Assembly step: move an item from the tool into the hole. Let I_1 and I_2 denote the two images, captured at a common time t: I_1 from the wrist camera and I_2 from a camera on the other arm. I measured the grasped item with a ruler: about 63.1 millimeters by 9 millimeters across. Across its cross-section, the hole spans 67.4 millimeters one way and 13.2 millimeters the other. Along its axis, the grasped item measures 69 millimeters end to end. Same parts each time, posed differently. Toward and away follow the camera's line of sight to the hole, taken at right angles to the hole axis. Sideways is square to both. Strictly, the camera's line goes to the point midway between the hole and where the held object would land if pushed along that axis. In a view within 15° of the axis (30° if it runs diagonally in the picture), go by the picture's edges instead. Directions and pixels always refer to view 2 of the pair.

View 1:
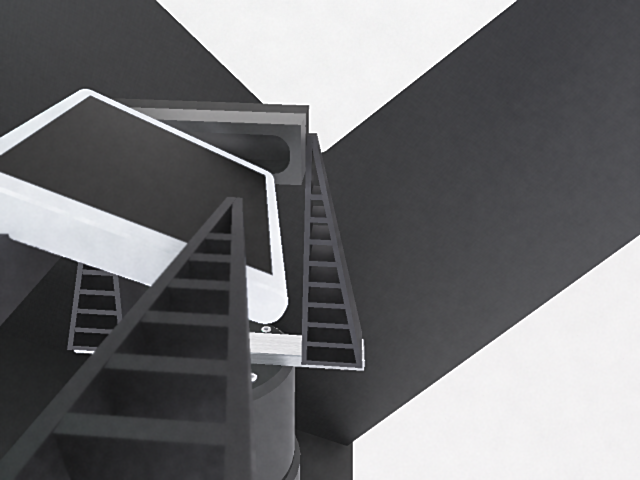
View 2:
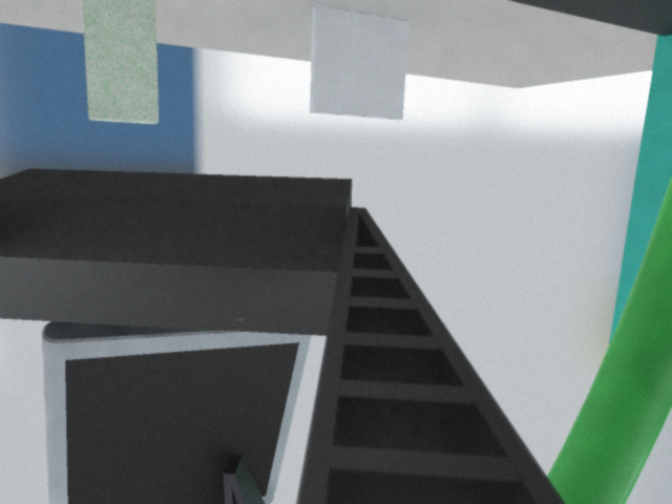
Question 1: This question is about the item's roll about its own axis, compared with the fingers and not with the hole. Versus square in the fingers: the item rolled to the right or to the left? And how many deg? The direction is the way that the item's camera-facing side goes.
Right, 27.8°
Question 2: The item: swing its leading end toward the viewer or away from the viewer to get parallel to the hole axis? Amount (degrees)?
Away, 4.9°
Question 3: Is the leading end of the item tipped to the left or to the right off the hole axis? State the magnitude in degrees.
Right, 10.4°
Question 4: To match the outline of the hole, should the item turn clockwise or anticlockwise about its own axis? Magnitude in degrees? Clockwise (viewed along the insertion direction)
Anticlockwise, 27.8°
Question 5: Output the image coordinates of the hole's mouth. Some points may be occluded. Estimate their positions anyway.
[184, 303]

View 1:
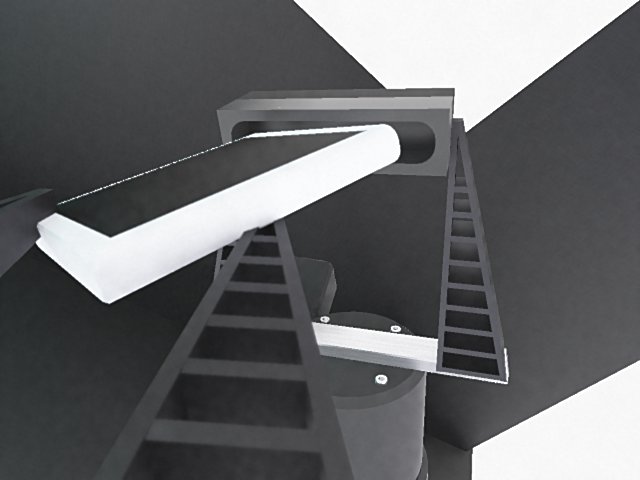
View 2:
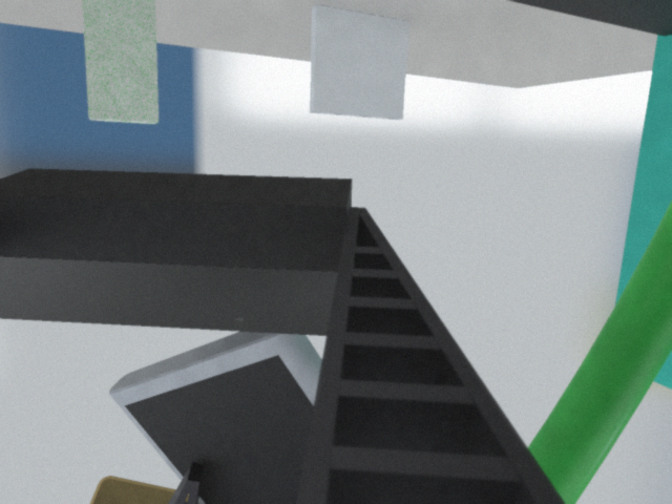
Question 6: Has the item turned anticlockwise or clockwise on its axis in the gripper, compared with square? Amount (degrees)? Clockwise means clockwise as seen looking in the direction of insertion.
Anticlockwise, 21.3°
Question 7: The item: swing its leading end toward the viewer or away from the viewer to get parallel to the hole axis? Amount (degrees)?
Toward, 15.5°
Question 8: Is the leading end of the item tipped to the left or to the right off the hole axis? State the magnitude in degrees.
Left, 26.7°
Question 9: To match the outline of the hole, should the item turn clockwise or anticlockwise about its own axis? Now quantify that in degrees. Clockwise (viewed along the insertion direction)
Clockwise, 12.2°
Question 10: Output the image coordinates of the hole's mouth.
[184, 303]

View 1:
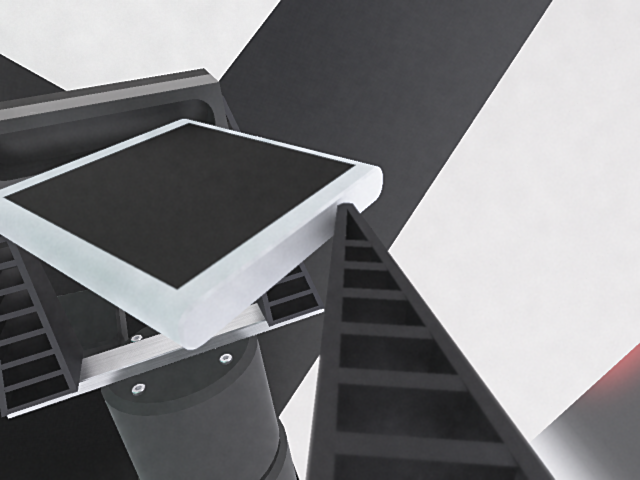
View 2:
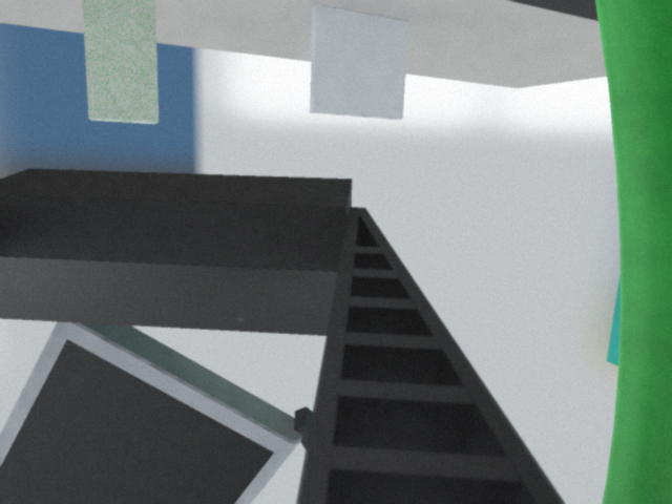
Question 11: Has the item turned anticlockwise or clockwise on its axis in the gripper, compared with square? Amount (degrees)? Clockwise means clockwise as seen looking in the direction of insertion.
Anticlockwise, 5.9°
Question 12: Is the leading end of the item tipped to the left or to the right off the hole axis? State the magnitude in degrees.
Right, 30.9°
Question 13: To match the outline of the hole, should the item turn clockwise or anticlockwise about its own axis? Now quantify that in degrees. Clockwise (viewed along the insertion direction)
Anticlockwise, 0.7°
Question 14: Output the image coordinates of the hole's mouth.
[184, 303]

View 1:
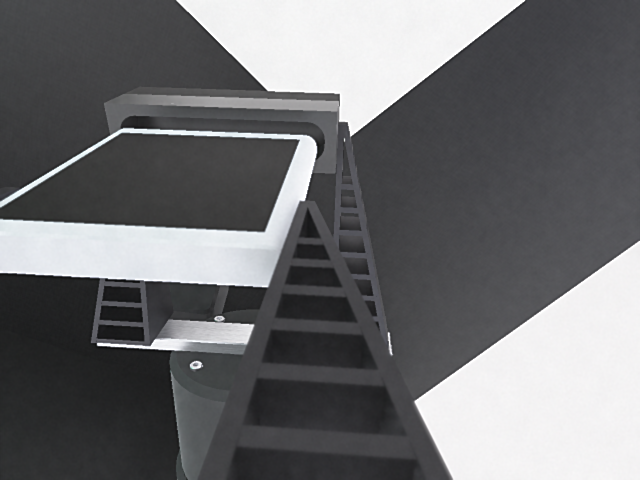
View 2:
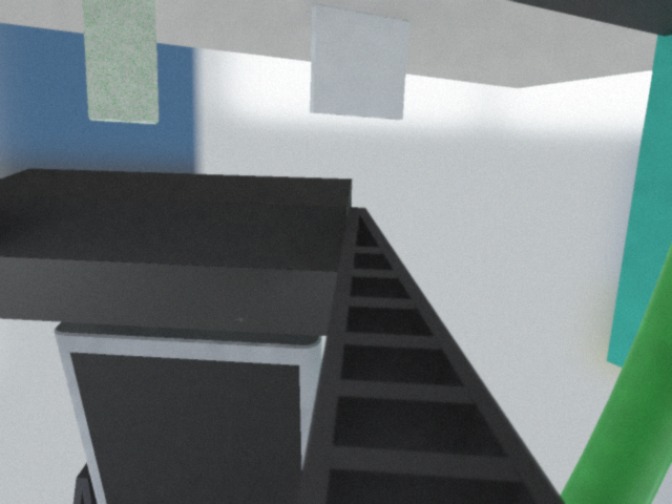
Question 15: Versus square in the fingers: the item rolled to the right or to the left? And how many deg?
0.0°
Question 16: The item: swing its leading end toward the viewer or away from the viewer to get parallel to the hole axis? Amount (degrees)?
0.0°
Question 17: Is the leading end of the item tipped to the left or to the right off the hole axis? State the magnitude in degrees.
0.0°
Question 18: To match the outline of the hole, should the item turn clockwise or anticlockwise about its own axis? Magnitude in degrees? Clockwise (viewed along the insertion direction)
0.0°
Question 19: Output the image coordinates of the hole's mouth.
[184, 303]

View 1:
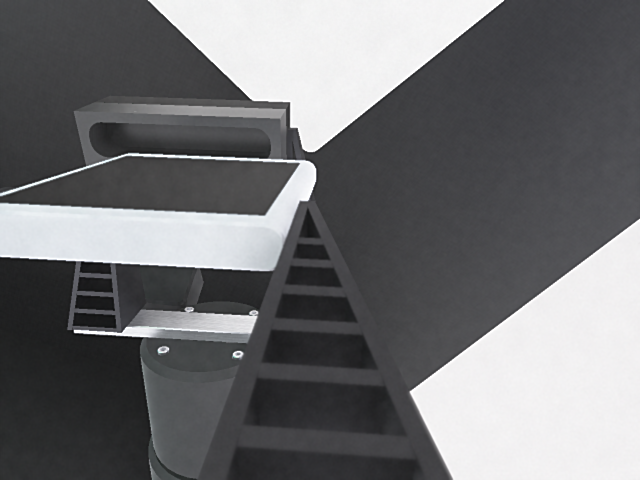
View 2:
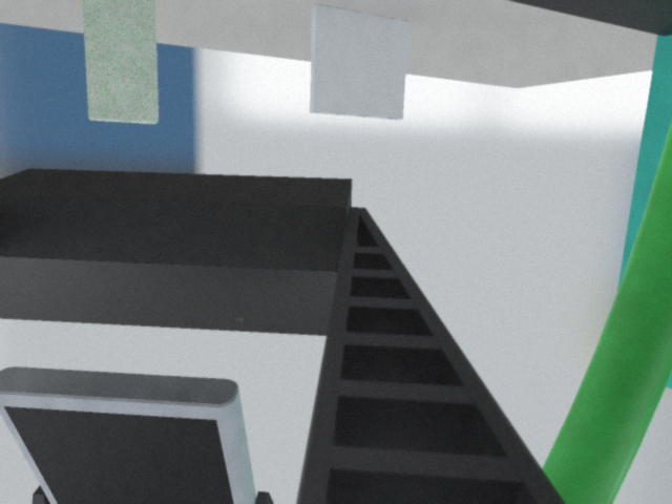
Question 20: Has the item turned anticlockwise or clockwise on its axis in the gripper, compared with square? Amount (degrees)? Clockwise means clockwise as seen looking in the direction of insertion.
0.0°
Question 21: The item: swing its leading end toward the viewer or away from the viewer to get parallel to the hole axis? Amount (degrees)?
Away, 8.2°
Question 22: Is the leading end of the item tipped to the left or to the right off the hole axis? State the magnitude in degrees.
Left, 4.7°
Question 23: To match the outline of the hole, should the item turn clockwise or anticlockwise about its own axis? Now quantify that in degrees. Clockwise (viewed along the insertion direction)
0.0°
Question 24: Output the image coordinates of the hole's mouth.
[184, 303]
